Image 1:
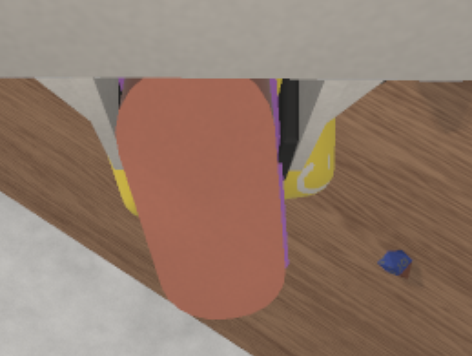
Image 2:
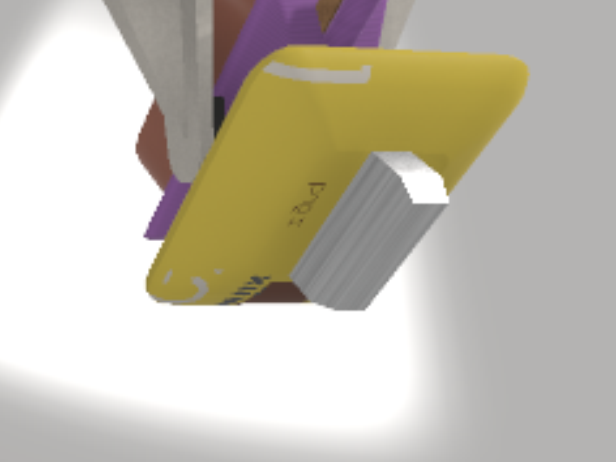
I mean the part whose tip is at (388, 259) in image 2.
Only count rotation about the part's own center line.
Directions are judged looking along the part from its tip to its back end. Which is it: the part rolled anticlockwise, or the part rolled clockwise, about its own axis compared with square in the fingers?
clockwise
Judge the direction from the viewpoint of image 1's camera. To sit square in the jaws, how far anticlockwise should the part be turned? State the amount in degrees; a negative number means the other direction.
-10.3
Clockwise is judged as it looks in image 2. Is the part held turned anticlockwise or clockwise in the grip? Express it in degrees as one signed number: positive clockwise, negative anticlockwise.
+10.3
